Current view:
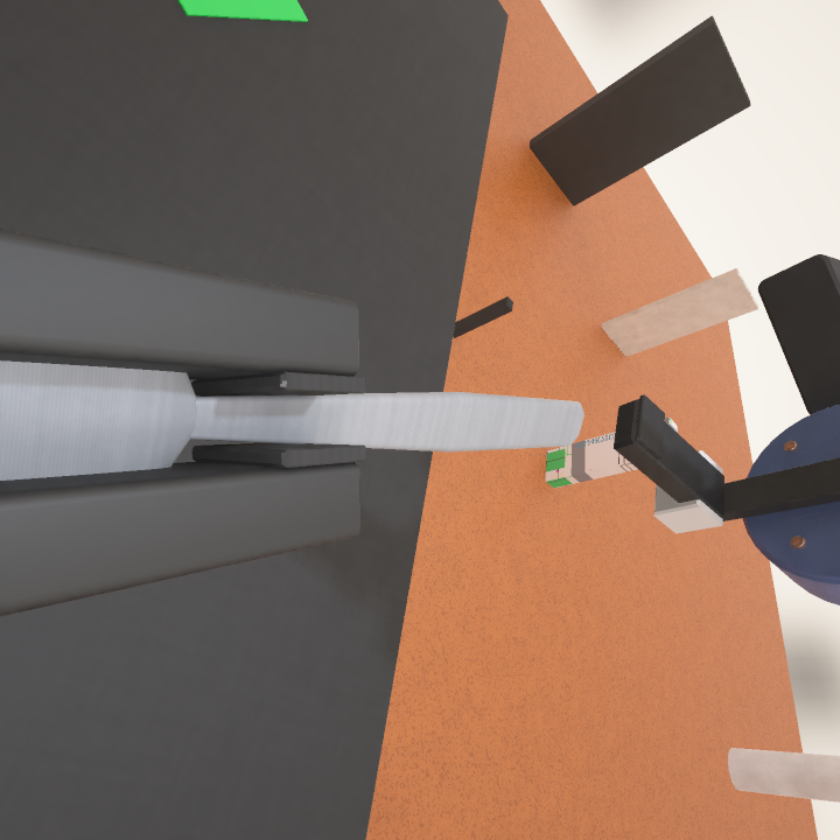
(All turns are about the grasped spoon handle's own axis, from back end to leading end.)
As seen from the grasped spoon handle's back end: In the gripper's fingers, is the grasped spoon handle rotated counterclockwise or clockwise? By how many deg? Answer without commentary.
Clockwise, 16°
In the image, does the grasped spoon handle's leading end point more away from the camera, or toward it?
Away
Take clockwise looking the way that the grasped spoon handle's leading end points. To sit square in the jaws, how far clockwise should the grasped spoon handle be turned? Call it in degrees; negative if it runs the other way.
-16
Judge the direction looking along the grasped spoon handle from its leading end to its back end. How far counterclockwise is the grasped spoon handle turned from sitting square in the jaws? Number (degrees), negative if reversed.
16
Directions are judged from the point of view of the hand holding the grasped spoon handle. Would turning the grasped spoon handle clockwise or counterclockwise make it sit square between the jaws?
Counterclockwise
